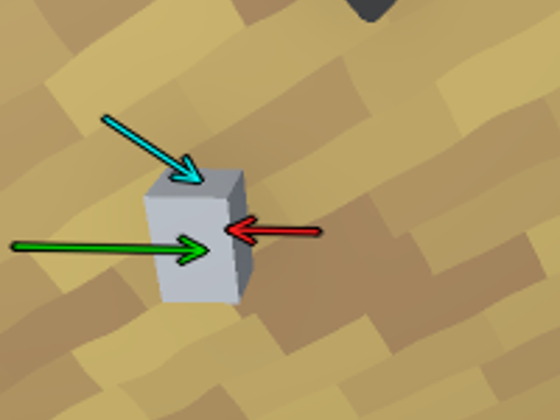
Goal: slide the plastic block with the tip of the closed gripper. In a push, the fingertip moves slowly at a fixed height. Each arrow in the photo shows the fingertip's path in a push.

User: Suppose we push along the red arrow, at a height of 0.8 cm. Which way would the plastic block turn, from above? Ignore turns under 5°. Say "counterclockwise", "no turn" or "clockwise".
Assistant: no turn
